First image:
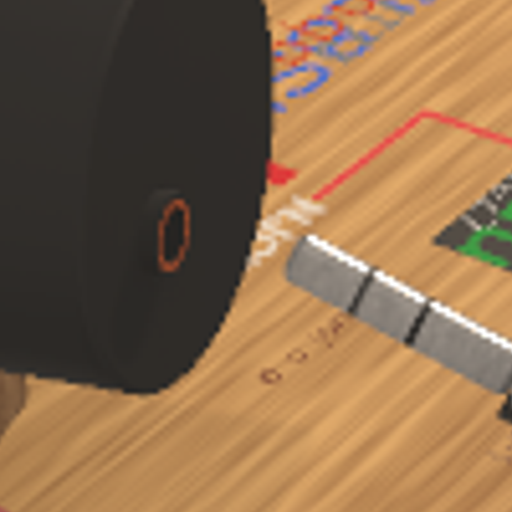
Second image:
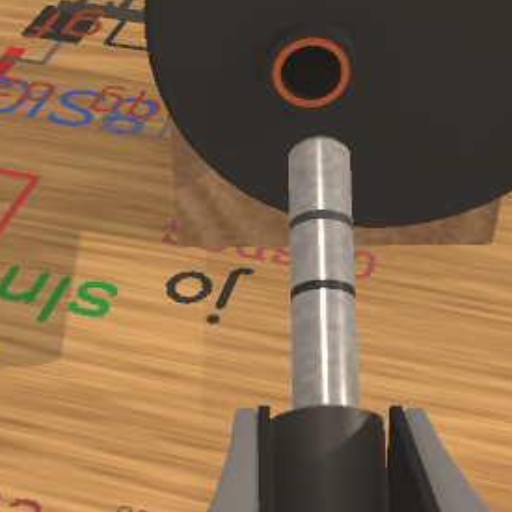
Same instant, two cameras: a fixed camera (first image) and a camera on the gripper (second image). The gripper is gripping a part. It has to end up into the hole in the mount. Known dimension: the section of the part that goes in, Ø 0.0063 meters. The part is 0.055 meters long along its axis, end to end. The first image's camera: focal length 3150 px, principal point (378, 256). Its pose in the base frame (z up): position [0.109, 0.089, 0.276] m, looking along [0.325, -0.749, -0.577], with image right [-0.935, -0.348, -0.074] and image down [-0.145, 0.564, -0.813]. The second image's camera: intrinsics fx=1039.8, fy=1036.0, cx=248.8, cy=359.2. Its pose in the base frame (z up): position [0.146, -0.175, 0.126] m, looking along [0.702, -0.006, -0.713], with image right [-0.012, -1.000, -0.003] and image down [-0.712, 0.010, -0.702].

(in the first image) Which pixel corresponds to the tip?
(292, 253)

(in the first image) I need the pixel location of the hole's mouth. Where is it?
(173, 235)

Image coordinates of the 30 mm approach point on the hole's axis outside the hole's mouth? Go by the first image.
(411, 272)

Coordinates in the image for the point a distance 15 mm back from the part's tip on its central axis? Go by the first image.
(405, 314)

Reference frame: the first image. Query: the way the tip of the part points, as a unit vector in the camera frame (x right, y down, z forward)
[-0.88, -0.47, 0.07]

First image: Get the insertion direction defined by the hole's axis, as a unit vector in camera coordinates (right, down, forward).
[-0.93, -0.15, 0.32]

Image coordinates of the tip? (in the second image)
(318, 147)

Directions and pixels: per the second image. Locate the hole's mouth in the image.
(311, 73)

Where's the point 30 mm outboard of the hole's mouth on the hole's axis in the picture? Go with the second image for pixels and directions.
(328, 238)

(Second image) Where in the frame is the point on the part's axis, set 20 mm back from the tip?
(323, 325)

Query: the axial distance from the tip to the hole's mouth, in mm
15

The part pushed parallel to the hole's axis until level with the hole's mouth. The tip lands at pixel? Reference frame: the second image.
(311, 72)

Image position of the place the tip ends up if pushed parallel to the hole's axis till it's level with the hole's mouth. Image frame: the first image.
(173, 234)

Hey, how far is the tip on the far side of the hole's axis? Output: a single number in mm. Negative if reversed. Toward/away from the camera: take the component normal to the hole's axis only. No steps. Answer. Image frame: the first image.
0

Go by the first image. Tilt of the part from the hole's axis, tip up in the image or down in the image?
Up

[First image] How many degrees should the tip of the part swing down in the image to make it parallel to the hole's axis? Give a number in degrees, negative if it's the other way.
19

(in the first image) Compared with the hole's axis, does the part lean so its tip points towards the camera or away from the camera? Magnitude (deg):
15° towards
